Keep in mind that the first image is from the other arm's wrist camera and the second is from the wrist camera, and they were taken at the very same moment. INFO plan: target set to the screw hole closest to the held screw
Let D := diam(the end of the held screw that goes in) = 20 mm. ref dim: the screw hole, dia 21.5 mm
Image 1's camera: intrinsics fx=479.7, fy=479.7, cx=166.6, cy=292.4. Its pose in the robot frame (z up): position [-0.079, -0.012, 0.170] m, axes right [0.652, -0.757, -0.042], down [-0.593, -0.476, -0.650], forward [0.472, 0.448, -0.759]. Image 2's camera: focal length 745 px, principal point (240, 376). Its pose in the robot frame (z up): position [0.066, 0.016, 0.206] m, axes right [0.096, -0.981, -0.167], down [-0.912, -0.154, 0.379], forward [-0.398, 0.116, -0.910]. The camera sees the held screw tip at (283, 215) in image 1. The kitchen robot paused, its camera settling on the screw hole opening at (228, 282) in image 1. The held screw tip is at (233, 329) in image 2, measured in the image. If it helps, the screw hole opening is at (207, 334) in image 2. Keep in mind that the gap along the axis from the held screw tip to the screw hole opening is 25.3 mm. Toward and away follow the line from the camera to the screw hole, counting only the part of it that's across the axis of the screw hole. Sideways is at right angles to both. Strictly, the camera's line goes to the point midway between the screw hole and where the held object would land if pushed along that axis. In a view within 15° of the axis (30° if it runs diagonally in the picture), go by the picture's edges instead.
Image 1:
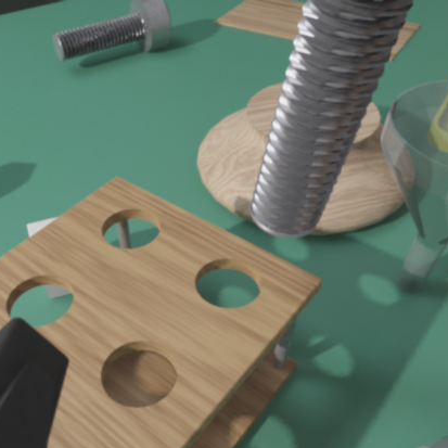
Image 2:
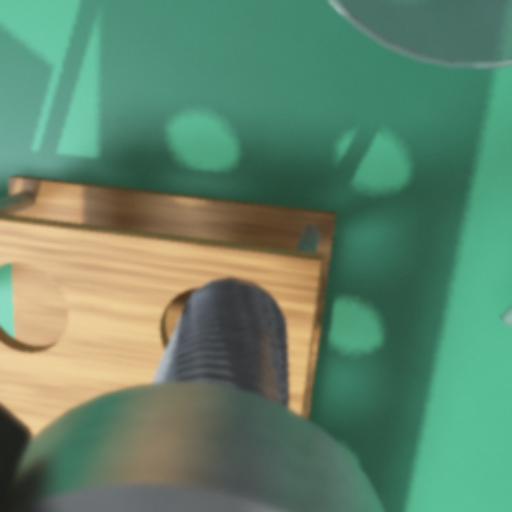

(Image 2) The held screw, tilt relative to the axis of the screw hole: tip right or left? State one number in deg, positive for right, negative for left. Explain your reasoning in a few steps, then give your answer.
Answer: Tip at (233, 329)
50 mm back along its center line: (208, 462)
If it were straight, that would be at (159, 462)
The difference has a component of 41.6 px right
At about 8.34 px/mm, that's 41.6 / 8.34 = 5.0 mm
Its rear end leans asin(5.0 / 50) = 6° that way, so its tip points left
Answer: -6

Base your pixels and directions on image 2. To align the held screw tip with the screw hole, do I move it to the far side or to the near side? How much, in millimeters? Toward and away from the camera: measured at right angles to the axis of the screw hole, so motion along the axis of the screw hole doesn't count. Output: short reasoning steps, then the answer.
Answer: Image 2: tip at (233, 329), screw hole at (207, 334)
Image 1: tip at (283, 215), screw hole at (228, 282)
Let g be the gap along the axis, d the offset away from image 2's camera, and s the offset to the right in image 2
s ≈ 3.9 mm
In image 2 it looks -3.3 mm out along the axis: 0.39 g + 0.92 d - 0.03 s = -3.3
In image 1 it looks 20.3 mm out along the axis: 0.67 g - 0.41 d - 0.62 s = 20.3
Solving: g = 25.2 mm, d = -14.2 mm
Answer: 14.2 mm to the far side

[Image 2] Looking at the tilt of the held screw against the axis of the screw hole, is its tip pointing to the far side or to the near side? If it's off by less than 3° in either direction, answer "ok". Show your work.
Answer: Tip at (233, 329)
50 mm back along its center line: (208, 462)
If it were straight, that would be at (159, 462)
The difference has a component of 22.9 px to the near side
At about 7.14 px/mm, that's 22.9 / 7.14 = 3.2 mm
Its rear end leans asin(3.2 / 50) = 4° that way, so its tip points to the far side
Answer: Far side

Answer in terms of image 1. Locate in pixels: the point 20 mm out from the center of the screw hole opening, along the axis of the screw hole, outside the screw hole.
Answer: (231, 236)

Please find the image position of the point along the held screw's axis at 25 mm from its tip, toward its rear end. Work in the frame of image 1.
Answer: (309, 139)

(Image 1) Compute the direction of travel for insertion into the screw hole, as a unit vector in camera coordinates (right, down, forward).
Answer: [0.04, 0.65, 0.76]

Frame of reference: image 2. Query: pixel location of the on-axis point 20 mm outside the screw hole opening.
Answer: (185, 367)

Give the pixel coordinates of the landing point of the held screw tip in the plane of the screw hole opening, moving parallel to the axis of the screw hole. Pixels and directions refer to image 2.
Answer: (254, 290)

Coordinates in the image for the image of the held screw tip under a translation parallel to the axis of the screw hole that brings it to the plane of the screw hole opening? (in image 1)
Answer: (272, 275)

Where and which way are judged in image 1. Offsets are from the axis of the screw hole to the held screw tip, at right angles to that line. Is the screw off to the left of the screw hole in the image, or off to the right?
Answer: It's off to the right.

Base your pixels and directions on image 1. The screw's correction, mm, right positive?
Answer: -13.6 mm
